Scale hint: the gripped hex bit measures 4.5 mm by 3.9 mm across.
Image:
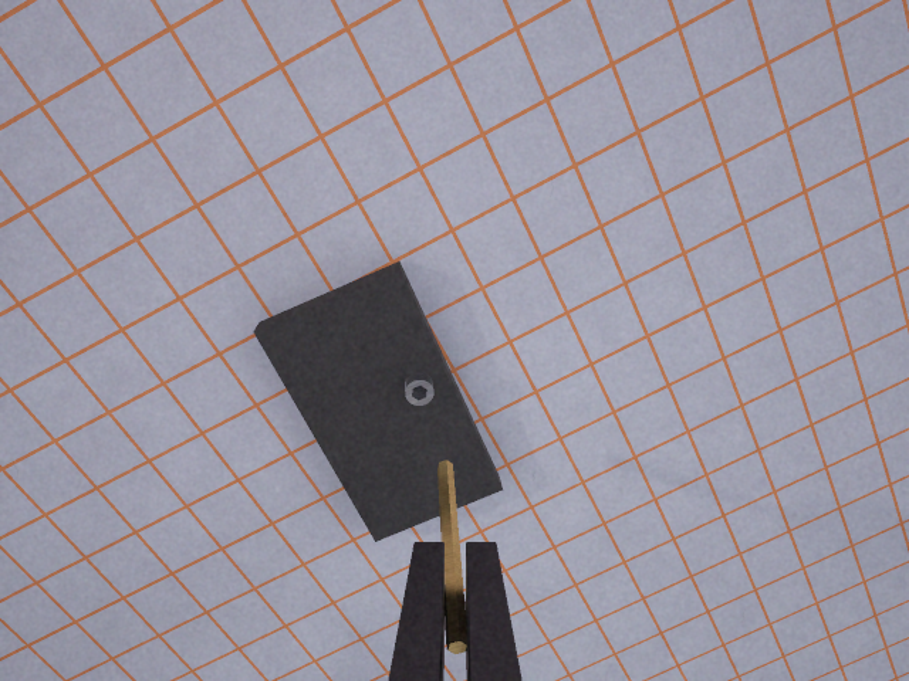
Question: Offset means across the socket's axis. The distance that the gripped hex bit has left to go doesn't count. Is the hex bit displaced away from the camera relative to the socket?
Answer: Yes
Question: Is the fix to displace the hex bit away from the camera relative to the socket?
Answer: No
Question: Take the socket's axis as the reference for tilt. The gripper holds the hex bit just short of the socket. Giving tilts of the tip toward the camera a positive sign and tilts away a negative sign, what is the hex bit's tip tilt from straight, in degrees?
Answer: +5°
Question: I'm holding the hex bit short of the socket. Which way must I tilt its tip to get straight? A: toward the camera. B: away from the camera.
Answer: B
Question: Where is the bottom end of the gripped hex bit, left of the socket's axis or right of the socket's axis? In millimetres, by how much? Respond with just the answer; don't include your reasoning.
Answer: Right, 5 mm
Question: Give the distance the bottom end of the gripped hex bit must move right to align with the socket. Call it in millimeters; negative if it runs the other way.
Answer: -5
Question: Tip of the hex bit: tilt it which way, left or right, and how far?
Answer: 2° to the left
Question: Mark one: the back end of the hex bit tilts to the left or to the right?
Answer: left
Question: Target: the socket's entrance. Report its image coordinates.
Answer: (419, 393)
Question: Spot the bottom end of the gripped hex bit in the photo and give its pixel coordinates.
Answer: (445, 465)
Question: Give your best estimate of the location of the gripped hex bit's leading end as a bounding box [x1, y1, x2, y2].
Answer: [437, 459, 452, 472]
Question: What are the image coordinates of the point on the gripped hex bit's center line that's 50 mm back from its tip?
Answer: (455, 616)
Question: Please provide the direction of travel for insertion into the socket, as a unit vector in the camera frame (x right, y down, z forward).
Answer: [-0.09, -0.34, 0.93]
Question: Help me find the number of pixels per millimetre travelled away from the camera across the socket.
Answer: 3.1
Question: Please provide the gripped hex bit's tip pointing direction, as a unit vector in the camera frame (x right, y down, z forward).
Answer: [-0.06, -0.43, 0.90]
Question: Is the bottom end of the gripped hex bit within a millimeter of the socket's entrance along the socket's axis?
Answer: No
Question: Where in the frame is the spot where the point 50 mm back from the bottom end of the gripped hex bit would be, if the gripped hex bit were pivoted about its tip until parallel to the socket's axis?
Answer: (463, 598)
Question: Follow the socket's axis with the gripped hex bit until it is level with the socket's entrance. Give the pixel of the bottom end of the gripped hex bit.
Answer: (441, 439)
